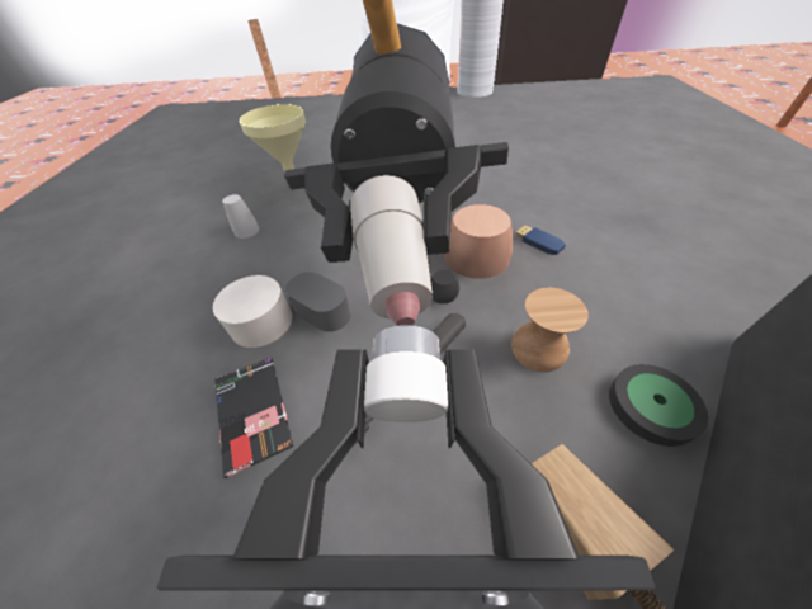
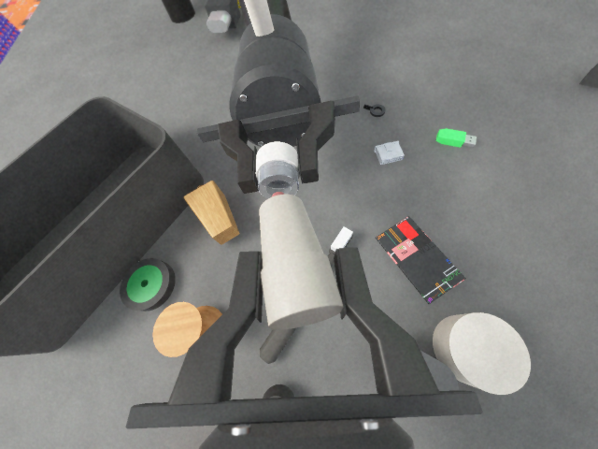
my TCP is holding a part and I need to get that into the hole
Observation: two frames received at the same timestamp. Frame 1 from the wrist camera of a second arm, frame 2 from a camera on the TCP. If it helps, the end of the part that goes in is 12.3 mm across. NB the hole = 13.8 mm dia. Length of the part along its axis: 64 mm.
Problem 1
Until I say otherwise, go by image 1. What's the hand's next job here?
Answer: Tilt the part's rear end 9° right, pivoting on its leading end. Move the part 1.9 mm farther from the camera. Then push it straight in.
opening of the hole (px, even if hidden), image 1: (405, 341)
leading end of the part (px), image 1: (405, 322)
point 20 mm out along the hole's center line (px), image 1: (405, 294)
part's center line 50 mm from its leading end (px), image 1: (387, 226)
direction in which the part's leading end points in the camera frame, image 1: [0.15, 0.81, -0.57]
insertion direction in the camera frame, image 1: [0.00, 0.83, -0.56]
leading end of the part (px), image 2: (278, 195)
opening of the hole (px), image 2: (278, 188)
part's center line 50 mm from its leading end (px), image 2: (299, 284)
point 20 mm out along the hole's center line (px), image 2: (279, 218)
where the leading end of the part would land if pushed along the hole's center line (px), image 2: (278, 186)
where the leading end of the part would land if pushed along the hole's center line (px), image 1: (405, 338)
